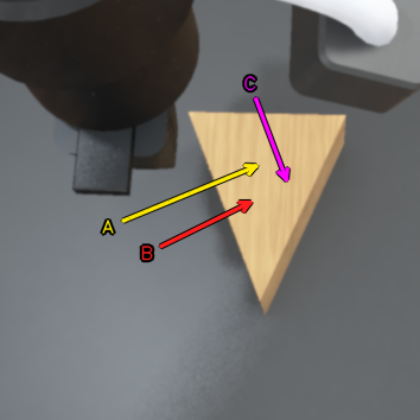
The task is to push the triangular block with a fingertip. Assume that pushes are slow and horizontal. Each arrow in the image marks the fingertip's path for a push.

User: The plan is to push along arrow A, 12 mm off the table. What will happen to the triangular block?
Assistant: It slides, and turns clockwise by about 25° (seen from above).
